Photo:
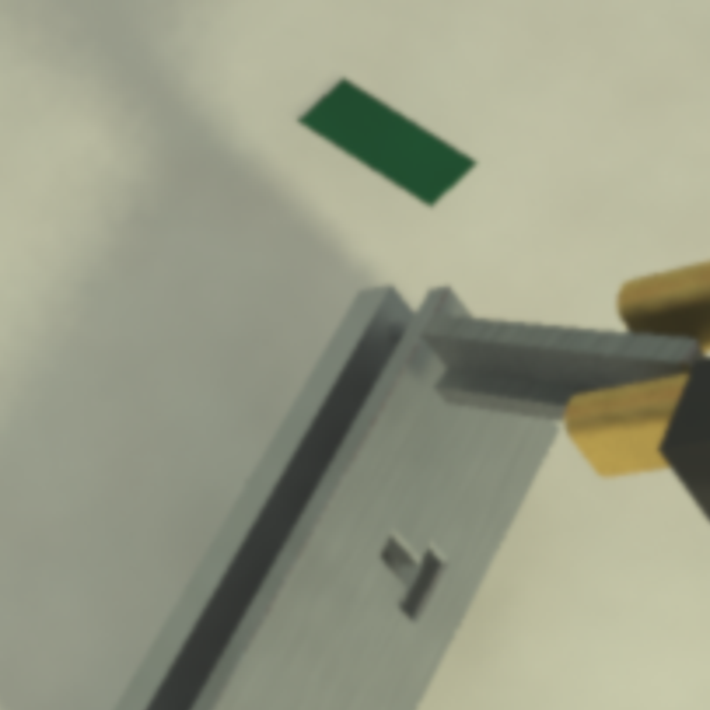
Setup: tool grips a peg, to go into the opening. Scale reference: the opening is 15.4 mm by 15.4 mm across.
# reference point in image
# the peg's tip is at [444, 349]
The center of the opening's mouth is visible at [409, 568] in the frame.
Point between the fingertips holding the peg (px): [612, 379]
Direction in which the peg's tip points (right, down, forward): [-0.58, -0.25, 0.78]
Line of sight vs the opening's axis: 45°
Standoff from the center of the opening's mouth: 0.010 m
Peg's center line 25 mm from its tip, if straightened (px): [538, 334]
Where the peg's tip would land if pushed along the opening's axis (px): [408, 355]
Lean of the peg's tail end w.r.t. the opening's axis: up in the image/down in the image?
Down
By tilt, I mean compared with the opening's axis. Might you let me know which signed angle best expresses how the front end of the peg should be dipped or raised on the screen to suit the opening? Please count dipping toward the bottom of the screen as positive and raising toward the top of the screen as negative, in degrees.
+10°
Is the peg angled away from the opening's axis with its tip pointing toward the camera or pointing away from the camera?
Away
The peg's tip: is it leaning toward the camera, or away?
away
